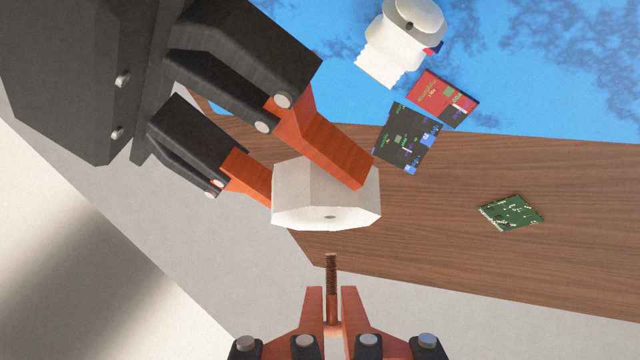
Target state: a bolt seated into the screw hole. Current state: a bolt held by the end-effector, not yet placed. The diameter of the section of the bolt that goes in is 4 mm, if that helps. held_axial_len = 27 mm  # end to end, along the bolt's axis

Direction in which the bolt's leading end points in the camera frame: [-0.02, -1.00, 0.04]
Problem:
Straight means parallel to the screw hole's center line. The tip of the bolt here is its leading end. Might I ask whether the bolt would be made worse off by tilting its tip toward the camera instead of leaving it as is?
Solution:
Yes
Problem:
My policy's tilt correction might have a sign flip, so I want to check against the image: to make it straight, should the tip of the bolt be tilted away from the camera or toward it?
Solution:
The tip should be tilted away from the camera.
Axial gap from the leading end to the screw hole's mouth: 12.4 mm
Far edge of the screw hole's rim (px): x=330, y=218
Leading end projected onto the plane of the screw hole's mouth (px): x=330, y=217
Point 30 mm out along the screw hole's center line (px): x=332, y=308
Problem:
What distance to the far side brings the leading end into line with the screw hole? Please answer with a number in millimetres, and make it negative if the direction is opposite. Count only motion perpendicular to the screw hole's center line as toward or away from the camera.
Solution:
0.0
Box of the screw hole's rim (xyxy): [323, 215, 336, 218]
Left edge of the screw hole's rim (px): x=323, y=217
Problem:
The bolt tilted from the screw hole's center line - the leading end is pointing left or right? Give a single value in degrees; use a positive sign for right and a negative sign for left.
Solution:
0.3
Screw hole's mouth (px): x=330, y=217
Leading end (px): x=330, y=253
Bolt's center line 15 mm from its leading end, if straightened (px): x=331, y=300
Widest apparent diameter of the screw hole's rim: 12 px
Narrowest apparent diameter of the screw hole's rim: 3 px
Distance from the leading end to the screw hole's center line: 0.0 mm
